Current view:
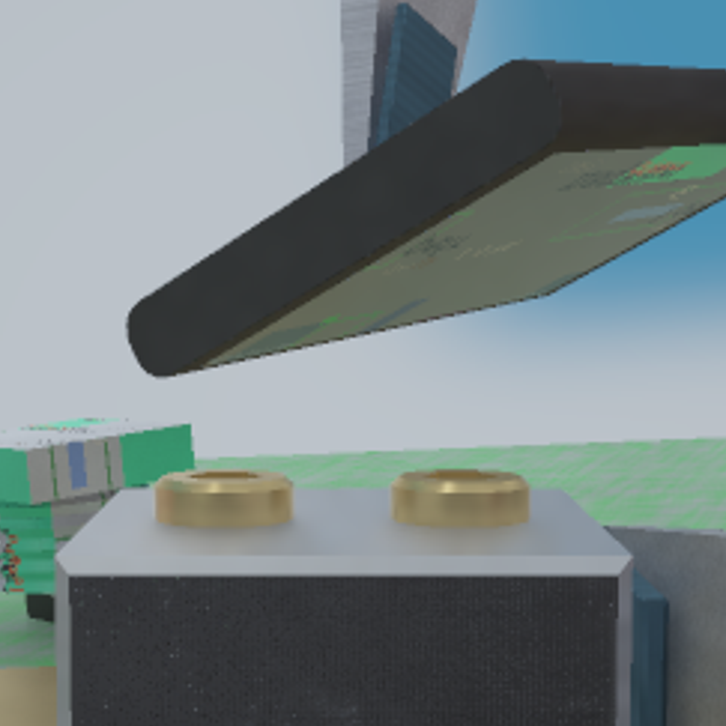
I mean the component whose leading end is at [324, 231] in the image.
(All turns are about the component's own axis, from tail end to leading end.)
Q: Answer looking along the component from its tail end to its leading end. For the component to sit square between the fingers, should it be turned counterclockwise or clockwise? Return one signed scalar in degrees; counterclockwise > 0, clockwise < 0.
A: +23
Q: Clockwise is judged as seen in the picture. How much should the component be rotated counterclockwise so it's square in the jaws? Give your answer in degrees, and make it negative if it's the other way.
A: -23
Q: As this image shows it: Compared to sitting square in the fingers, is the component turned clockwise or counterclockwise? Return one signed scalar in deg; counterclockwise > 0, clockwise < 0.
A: +23
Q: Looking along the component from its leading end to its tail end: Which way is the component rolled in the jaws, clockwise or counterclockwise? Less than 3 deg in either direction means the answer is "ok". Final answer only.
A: Counterclockwise
